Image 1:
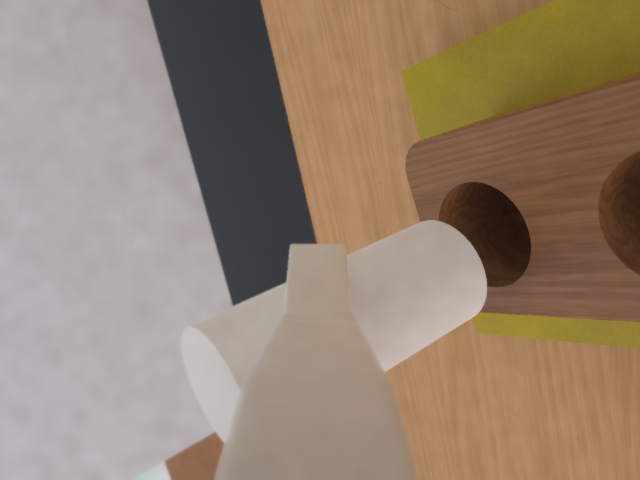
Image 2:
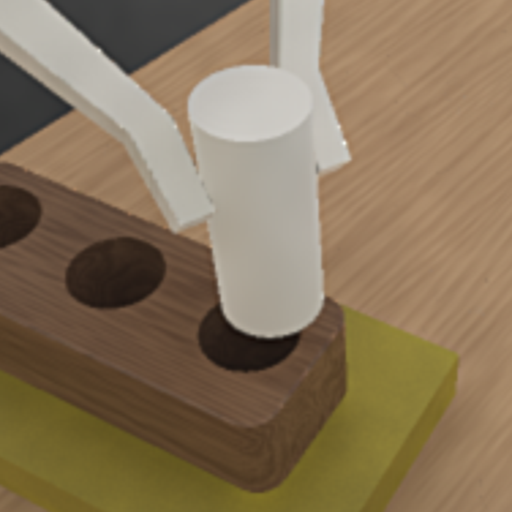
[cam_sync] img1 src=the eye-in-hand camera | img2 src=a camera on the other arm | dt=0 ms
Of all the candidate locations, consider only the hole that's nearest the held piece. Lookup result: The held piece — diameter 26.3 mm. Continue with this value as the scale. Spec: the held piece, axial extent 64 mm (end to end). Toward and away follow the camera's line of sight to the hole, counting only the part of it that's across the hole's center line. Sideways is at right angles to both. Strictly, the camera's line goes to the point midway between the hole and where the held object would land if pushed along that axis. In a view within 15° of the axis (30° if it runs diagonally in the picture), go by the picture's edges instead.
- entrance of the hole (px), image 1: (481, 235)
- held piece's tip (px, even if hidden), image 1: (445, 269)
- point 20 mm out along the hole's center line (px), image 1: (426, 263)
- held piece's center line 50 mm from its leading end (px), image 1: (278, 358)
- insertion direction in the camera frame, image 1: [0.78, -0.32, 0.53]
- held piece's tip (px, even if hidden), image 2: (273, 300)
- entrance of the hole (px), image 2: (250, 331)
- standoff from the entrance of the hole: 10.2 mm
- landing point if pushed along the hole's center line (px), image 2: (276, 325)
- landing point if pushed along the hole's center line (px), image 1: (471, 255)
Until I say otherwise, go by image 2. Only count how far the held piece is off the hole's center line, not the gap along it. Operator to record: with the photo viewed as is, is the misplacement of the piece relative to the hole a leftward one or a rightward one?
Rightward
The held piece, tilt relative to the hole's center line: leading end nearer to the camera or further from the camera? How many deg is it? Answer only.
0 degrees
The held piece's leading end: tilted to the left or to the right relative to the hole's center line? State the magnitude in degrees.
0 degrees
